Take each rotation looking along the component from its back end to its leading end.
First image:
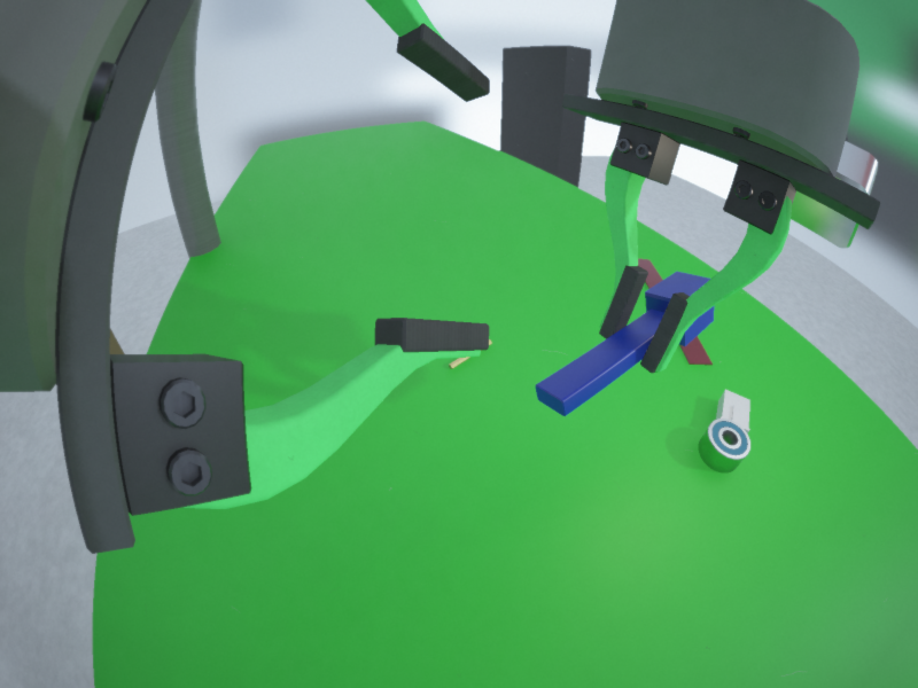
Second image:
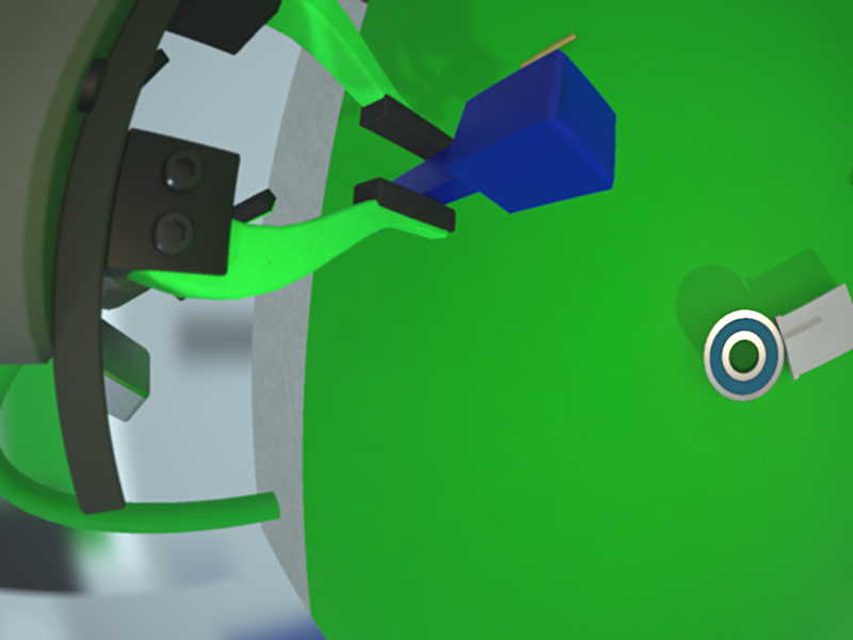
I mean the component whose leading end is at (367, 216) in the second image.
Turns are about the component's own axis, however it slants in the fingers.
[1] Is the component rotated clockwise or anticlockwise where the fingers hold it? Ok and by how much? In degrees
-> clockwise, 18°
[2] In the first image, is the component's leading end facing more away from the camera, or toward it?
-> toward
